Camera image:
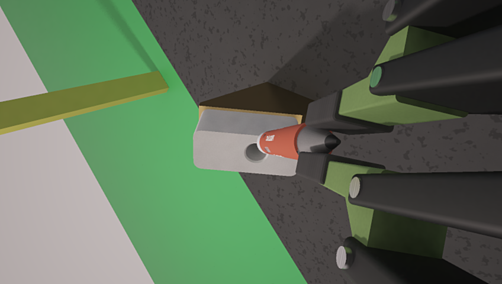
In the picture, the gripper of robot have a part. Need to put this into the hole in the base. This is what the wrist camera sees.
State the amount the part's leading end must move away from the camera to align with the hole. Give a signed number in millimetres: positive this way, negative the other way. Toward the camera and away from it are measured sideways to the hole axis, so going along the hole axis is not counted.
15.2
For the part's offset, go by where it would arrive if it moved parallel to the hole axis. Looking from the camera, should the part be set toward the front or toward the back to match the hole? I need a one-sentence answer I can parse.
It should be set toward the back.
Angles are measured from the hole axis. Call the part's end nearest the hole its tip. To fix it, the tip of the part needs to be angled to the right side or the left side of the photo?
It needs to be angled to the right side.
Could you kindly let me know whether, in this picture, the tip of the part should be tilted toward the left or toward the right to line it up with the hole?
The tip should be tilted toward the right.
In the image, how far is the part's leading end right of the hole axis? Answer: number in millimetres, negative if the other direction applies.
9.5
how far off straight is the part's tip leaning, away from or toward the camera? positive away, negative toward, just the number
+31°
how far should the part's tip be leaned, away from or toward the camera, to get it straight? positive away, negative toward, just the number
-31°
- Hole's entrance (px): (256, 152)
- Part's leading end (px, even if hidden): (267, 142)
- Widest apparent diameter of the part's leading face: 20 px
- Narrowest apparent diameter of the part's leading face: 19 px
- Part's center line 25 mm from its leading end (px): (273, 142)
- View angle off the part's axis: 10°
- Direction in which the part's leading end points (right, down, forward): [-0.13, 0.00, 0.99]
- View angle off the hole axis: 33°
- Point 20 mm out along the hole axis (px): (255, 166)
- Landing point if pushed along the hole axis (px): (267, 137)
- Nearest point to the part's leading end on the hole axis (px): (256, 158)
